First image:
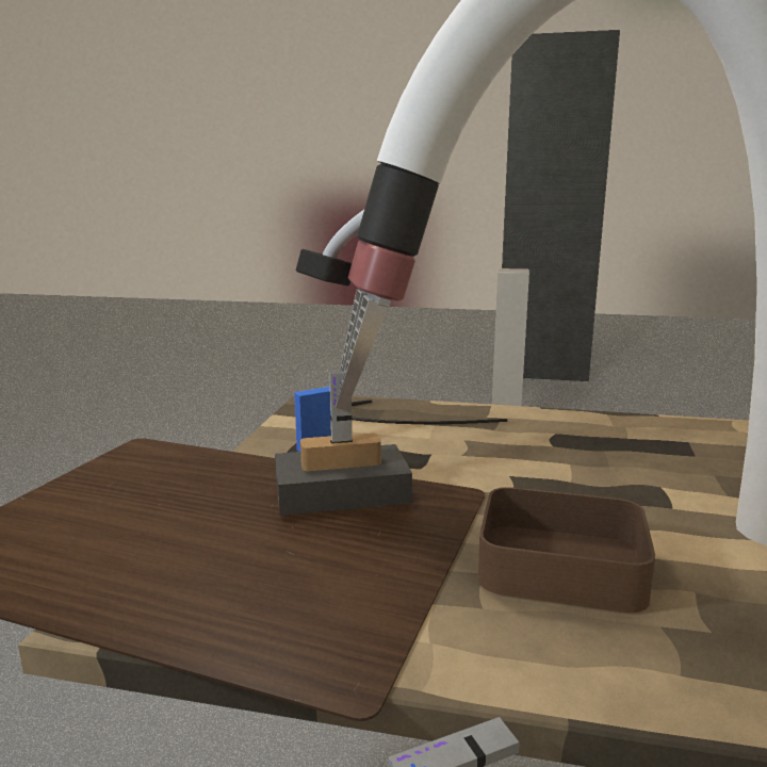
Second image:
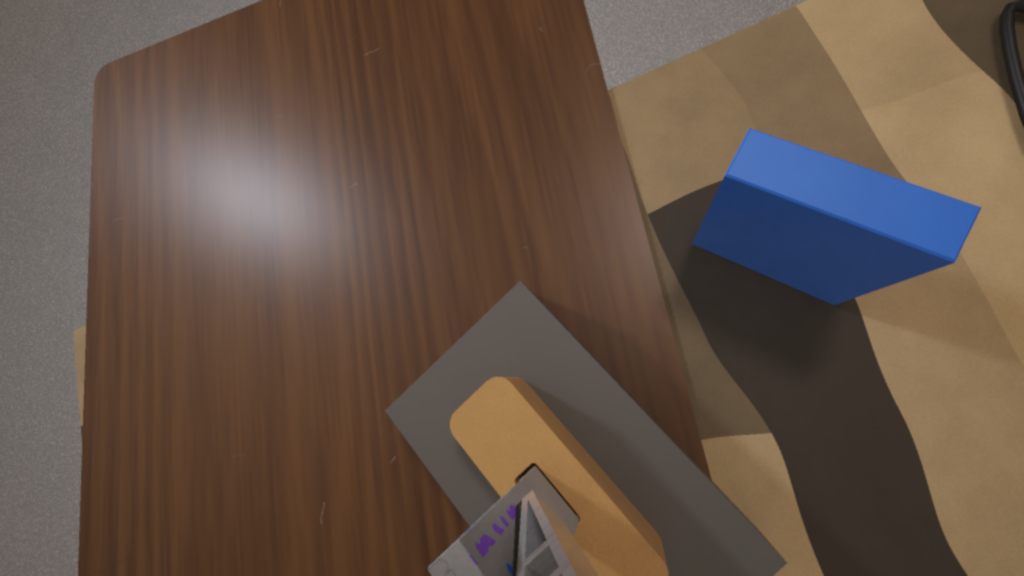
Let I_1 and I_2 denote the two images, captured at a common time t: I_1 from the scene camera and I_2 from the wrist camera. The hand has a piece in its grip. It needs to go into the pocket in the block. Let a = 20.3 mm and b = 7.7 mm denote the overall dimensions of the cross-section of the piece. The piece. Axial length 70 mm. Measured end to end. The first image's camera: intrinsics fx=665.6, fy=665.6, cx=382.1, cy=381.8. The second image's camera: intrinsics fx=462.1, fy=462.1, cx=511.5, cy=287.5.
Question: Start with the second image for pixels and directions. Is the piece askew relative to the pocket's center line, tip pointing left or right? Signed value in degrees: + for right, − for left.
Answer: 0
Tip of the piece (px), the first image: (341, 439)
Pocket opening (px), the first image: (341, 441)
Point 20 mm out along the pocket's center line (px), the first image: (341, 422)
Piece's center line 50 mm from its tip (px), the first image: (340, 392)
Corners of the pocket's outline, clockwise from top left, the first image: (329, 440), (351, 438), (353, 441), (331, 443)
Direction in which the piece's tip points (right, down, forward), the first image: [0.00, 0.96, 0.29]
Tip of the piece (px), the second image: (548, 500)
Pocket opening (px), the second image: (546, 499)
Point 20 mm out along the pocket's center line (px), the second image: (534, 517)
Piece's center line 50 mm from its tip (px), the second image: (508, 561)
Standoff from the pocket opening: 1.0 mm
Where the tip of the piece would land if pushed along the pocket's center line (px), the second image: (548, 499)
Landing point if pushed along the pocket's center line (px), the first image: (341, 440)
